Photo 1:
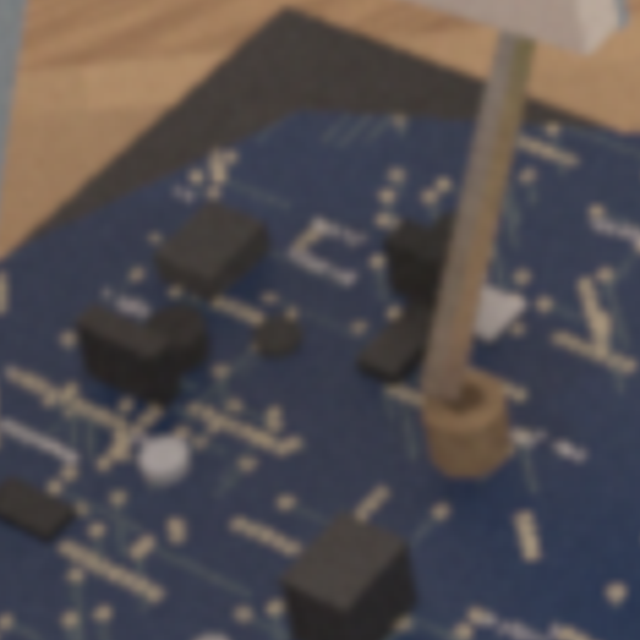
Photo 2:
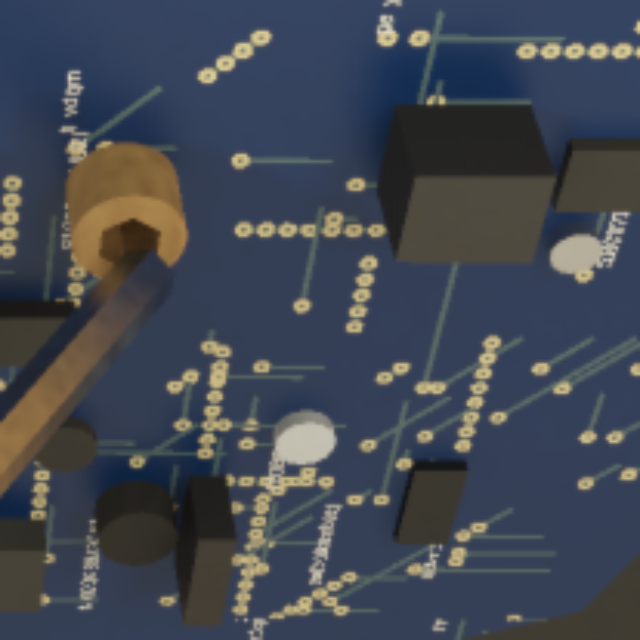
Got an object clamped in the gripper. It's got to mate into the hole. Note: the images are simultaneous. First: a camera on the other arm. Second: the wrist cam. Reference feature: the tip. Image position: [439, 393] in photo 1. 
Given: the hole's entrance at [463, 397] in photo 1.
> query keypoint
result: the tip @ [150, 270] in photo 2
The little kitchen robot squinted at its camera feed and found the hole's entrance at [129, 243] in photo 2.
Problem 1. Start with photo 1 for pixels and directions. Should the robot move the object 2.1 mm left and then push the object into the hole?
Not yet. That move goes the wrong way. Swing the object's back end 21.8 deg left and 26.5 deg towards the camera, pivoting on its tip. Shift the object 2.1 mm right. Then push it straight in.
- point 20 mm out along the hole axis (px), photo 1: [435, 230]
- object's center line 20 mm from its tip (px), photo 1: [486, 180]
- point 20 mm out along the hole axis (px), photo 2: [159, 457]
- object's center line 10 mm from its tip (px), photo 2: [76, 356]
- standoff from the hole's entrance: 1.0 mm
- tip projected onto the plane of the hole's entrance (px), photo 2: [149, 260]
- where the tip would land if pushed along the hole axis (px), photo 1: [440, 402]
